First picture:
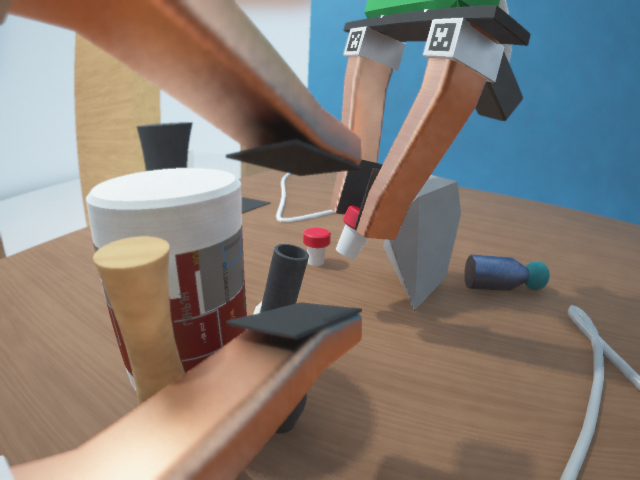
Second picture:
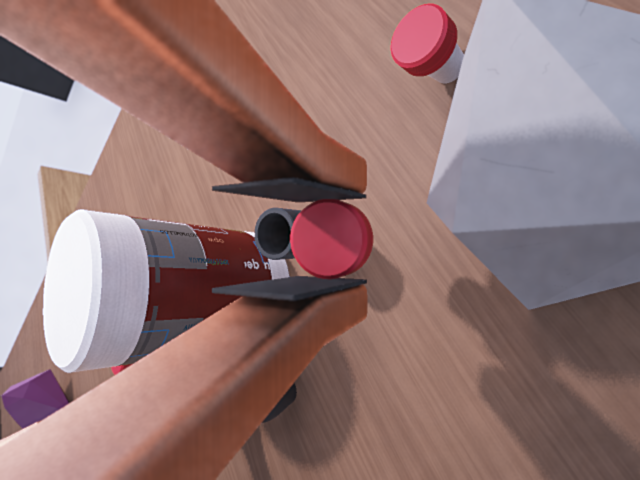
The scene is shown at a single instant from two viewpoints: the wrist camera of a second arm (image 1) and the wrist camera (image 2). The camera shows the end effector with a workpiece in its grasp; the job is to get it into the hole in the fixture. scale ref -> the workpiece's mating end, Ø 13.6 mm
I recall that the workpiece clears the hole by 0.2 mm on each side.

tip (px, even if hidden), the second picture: (351, 239)
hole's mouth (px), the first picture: (291, 251)
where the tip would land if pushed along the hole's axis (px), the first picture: (345, 255)
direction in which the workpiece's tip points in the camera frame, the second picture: [0.32, 0.00, 0.95]
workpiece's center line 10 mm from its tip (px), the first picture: (354, 236)
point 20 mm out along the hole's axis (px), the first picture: (301, 213)

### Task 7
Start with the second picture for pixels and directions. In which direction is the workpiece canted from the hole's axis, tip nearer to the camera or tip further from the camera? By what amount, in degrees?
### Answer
further, 12°

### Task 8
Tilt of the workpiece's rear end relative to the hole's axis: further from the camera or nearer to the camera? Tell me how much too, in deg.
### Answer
nearer, 12°

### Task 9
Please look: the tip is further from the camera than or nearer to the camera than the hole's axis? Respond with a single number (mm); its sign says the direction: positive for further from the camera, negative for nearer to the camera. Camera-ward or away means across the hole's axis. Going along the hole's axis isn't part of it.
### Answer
-29.5

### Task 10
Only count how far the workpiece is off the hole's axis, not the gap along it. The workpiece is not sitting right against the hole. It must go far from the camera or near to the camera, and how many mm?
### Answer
Far from the camera, by 29.5 mm.
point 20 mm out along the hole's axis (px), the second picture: (230, 233)
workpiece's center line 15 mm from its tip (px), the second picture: (336, 239)
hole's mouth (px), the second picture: (273, 233)

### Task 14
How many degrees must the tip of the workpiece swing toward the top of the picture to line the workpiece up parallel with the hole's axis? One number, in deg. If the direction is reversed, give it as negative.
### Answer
0
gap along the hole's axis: 1.3 mm
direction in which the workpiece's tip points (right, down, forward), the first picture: [-0.43, 0.87, 0.24]
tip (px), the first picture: (345, 253)
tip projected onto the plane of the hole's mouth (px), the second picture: (353, 239)

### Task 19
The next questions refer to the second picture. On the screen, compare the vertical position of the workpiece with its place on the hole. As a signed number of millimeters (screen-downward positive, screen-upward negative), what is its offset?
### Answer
+1.5 mm
